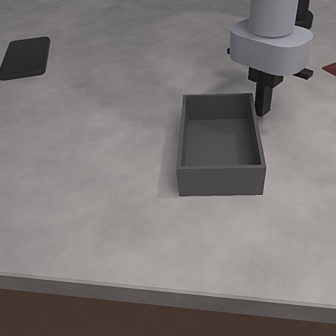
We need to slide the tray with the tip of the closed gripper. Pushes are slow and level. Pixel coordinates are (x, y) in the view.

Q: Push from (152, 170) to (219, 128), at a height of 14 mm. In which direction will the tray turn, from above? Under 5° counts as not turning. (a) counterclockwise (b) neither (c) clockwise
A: c
